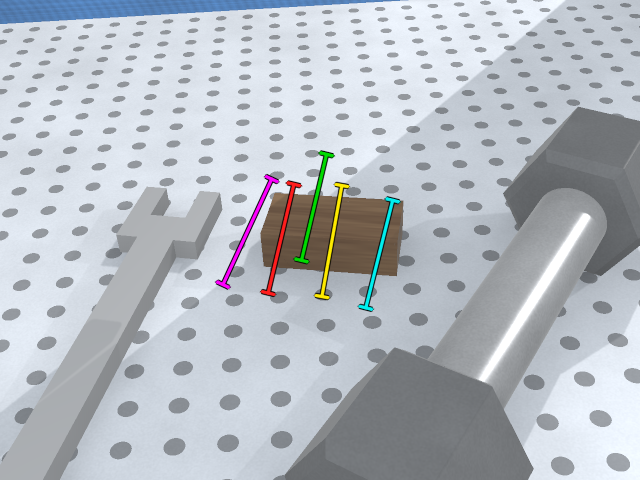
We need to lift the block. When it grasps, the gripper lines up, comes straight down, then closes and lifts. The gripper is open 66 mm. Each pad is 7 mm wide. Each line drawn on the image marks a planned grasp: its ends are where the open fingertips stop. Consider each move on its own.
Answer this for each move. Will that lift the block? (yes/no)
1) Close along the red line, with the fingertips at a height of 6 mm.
yes
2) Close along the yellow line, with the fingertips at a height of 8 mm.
yes
